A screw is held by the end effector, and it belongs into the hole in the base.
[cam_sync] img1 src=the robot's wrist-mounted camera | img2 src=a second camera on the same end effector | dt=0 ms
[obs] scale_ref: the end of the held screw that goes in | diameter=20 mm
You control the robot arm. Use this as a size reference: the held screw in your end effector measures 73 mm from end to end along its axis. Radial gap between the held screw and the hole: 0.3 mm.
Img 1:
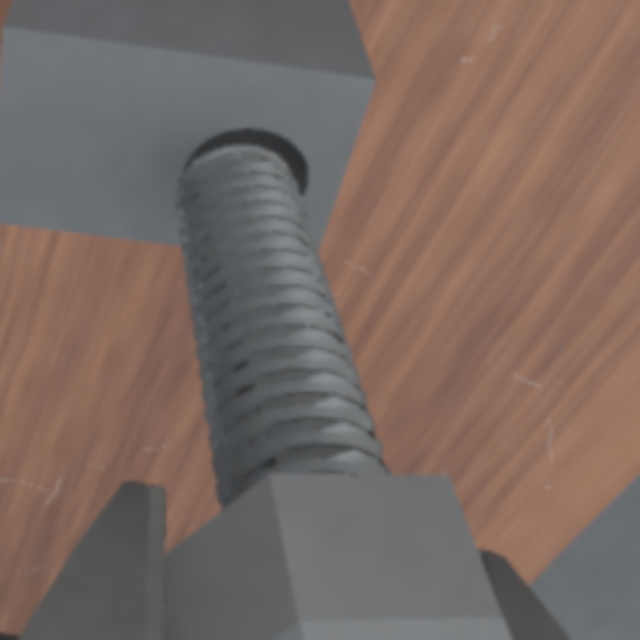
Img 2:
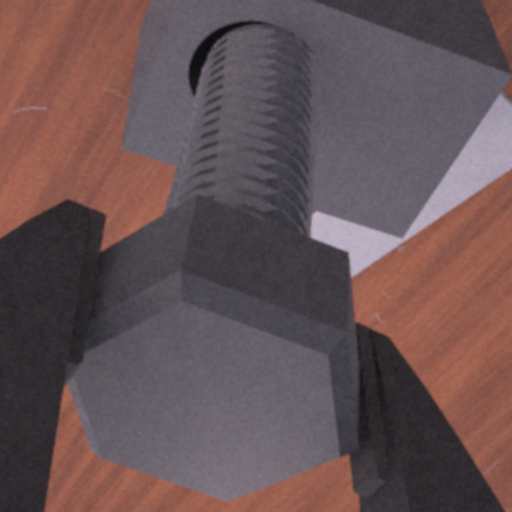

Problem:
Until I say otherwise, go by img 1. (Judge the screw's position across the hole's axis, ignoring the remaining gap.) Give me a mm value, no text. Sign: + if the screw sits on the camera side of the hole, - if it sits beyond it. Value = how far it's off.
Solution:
-1.0

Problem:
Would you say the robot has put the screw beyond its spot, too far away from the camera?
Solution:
Yes

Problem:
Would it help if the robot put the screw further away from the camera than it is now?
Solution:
No

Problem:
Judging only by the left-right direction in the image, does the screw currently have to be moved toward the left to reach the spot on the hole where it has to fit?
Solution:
No

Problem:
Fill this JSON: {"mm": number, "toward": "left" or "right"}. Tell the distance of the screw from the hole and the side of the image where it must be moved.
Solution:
{"mm": 2.0, "toward": "right"}

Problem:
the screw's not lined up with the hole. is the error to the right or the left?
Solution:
to the left

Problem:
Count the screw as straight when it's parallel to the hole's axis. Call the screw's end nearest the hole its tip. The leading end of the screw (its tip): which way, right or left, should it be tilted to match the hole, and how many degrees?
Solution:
Right, 5.9°

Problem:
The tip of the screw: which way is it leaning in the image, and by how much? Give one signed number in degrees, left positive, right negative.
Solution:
5.9°
